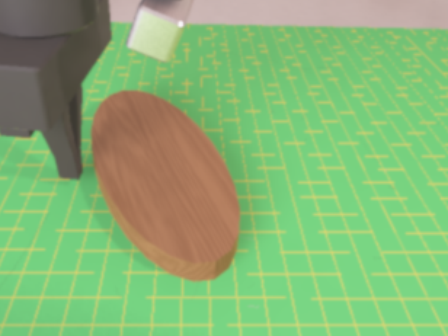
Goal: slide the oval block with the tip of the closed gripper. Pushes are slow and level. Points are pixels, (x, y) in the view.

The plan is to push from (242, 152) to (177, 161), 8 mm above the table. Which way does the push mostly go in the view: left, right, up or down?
left

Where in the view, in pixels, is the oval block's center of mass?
(157, 164)

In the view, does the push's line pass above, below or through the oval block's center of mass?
Through it

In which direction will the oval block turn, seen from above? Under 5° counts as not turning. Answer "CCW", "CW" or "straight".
straight
